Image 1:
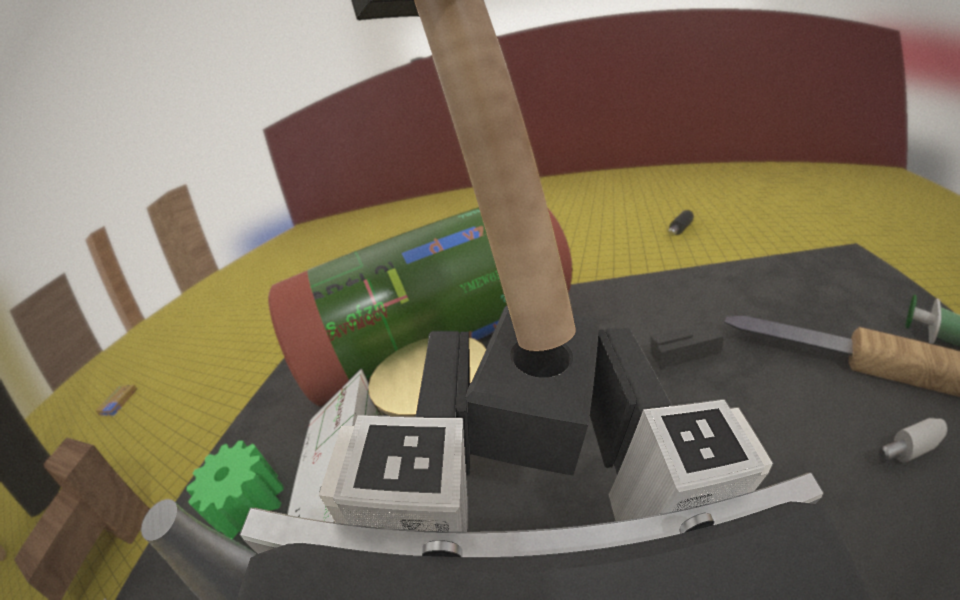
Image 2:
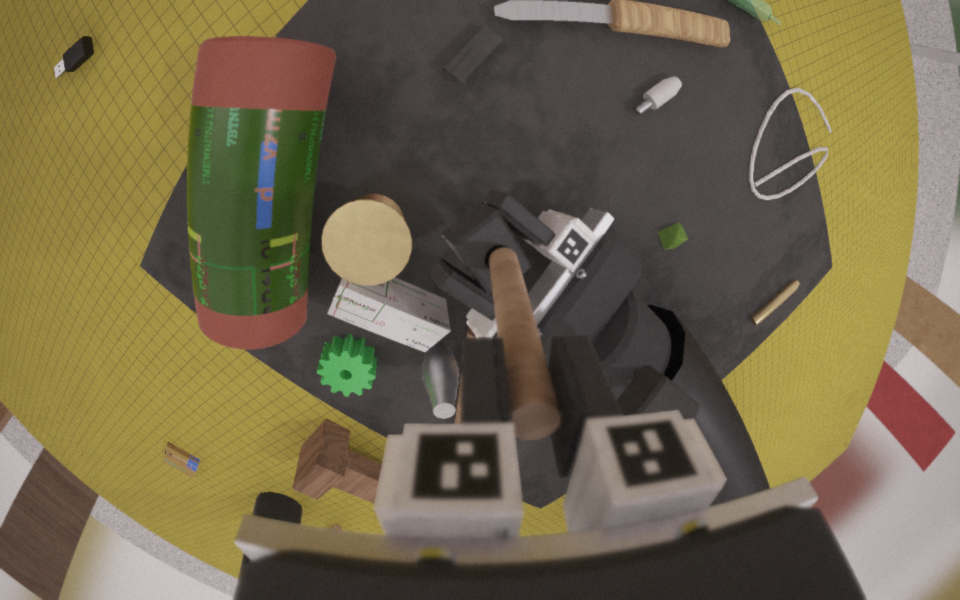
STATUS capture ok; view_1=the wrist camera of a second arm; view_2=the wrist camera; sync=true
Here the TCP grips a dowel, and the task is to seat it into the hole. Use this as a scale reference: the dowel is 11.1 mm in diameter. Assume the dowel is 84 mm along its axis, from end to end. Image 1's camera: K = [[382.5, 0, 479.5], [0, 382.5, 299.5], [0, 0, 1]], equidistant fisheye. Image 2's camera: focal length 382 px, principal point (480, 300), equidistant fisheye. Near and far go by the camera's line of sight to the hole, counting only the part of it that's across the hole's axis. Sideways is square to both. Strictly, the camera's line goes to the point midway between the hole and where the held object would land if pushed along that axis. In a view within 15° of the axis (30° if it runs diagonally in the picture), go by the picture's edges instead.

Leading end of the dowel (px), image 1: (546, 335)
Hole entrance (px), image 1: (541, 355)
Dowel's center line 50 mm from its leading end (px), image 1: (470, 63)
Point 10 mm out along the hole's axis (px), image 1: (545, 313)
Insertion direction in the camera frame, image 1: [0.03, 0.83, 0.55]
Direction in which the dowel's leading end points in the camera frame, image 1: [0.28, 0.90, 0.33]
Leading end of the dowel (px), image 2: (503, 260)
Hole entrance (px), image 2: (498, 258)
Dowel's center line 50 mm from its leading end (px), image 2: (517, 331)
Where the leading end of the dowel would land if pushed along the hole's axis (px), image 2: (498, 257)
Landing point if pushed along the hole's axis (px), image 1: (544, 353)

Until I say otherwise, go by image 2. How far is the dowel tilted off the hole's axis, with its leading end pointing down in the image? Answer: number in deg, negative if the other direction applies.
-15

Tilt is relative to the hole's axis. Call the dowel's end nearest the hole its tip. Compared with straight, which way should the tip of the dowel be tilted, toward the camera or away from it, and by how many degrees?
Toward the camera, 13°

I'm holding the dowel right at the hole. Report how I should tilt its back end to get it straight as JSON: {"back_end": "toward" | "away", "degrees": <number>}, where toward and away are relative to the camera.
{"back_end": "away", "degrees": 13}

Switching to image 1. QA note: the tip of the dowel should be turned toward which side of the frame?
Left

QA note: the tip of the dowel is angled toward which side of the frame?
Right
